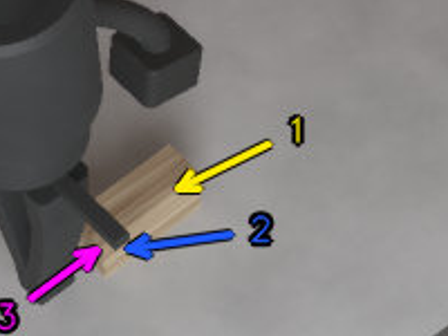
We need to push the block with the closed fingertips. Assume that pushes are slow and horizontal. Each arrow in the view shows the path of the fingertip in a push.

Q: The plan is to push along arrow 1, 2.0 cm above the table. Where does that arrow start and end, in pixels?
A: From (268, 144) to (179, 188)

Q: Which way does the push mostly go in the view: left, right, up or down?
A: left

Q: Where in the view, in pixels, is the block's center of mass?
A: (137, 211)

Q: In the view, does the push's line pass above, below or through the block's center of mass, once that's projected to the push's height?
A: Through it

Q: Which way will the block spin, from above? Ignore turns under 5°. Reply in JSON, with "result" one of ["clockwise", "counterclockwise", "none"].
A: {"result": "none"}
